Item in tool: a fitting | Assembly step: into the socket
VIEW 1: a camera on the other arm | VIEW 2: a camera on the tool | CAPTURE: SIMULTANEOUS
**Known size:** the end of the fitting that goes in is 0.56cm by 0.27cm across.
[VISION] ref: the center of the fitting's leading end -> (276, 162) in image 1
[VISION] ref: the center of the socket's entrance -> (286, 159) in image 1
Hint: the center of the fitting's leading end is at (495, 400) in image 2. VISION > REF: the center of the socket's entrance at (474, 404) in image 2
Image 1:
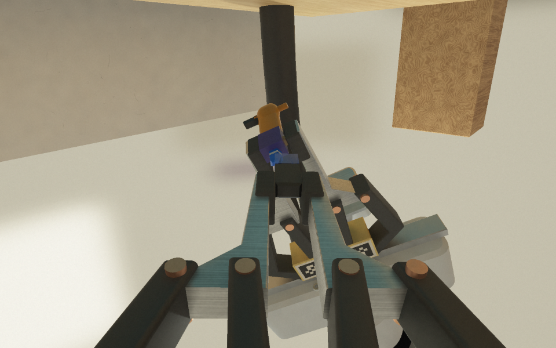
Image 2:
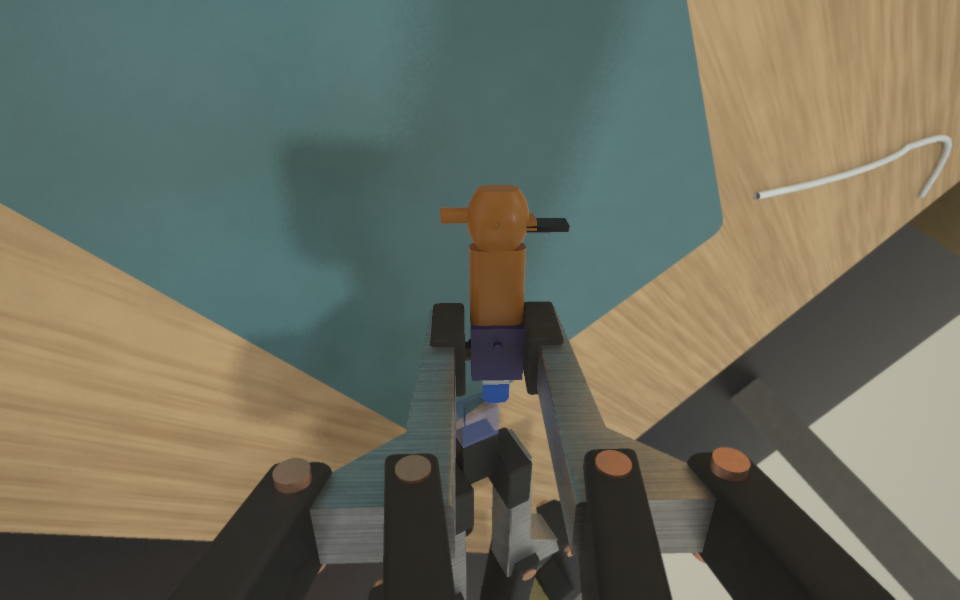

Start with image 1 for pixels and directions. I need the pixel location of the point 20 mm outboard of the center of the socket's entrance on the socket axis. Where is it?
(284, 140)
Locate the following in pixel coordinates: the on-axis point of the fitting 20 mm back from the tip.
(271, 136)
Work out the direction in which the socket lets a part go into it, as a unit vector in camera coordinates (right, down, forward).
[0.01, 0.48, -0.88]
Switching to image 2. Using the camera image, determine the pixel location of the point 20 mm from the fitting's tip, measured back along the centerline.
(496, 317)
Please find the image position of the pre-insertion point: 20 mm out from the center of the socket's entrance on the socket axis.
(474, 334)
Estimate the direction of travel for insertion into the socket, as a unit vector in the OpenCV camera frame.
[0.00, 0.80, 0.61]
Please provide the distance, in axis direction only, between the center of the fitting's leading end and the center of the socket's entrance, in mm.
1.5
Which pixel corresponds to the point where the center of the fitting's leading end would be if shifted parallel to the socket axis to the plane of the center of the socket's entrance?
(495, 405)
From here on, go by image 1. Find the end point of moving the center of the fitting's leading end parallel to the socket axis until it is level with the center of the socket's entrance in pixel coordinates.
(276, 164)
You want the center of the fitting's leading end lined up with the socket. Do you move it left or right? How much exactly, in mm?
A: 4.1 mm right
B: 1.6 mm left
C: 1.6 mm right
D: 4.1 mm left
A
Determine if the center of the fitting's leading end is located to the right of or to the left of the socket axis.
left
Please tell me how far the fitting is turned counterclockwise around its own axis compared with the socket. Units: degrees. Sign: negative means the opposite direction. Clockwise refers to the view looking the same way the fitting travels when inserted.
-25.8
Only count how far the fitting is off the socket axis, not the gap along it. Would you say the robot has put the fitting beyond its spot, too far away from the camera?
Yes
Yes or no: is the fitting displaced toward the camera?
No
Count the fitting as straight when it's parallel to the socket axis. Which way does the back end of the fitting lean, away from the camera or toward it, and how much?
Toward the camera, 10.5 degrees.
